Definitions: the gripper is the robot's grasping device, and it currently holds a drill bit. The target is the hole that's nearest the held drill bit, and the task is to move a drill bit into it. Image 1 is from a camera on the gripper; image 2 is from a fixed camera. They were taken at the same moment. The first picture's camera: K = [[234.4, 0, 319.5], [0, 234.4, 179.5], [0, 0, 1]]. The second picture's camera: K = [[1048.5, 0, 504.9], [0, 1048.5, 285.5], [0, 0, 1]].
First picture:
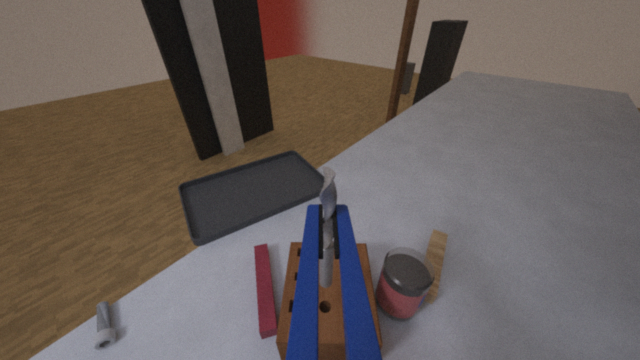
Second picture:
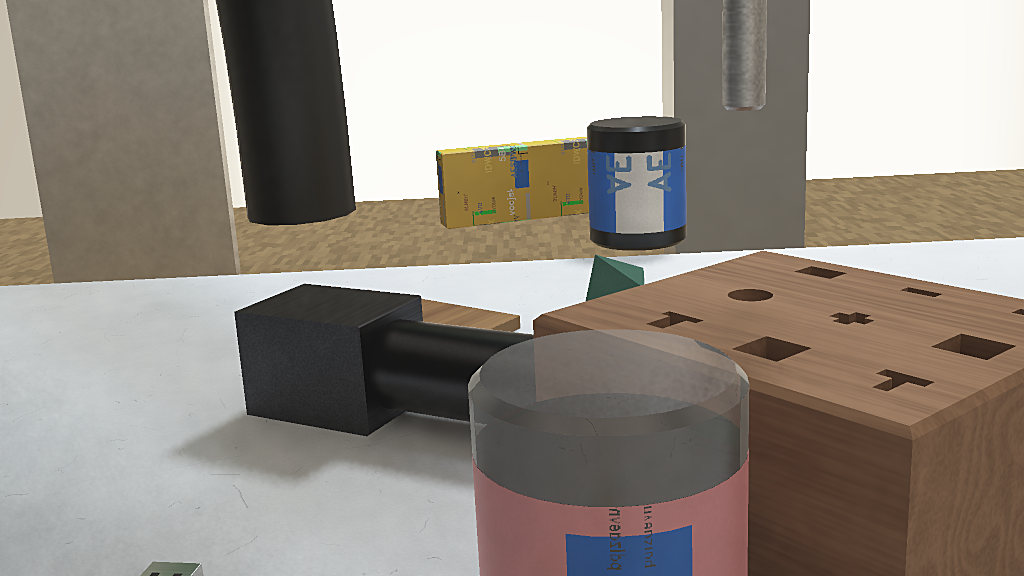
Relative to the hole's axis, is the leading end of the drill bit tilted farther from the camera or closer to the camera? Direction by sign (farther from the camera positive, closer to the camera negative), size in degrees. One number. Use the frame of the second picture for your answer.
0

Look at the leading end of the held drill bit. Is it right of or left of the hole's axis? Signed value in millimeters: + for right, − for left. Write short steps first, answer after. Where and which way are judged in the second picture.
Leading end at (743, 108), hole at (750, 295)
Gap along the axis ≈ 43.3 mm
Pushed straight in, it lands at (742, 293)
Its miss has a component of 8.2 px left
Scale that way ≈ 4.35 px/mm
Offset = 8.2 / 4.35 = 1.9 mm
Answer: -1.9
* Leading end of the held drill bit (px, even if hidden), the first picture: (325, 282)
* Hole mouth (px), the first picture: (325, 306)
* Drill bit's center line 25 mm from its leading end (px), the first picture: (326, 262)
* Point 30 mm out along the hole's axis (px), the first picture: (325, 288)
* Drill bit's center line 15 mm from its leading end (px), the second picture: (744, 40)
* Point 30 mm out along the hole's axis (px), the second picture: (751, 168)
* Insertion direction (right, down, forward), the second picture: [0.05, 0.96, 0.26]
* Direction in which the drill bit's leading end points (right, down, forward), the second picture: [0.05, 0.96, 0.26]
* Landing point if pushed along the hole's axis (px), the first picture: (325, 309)
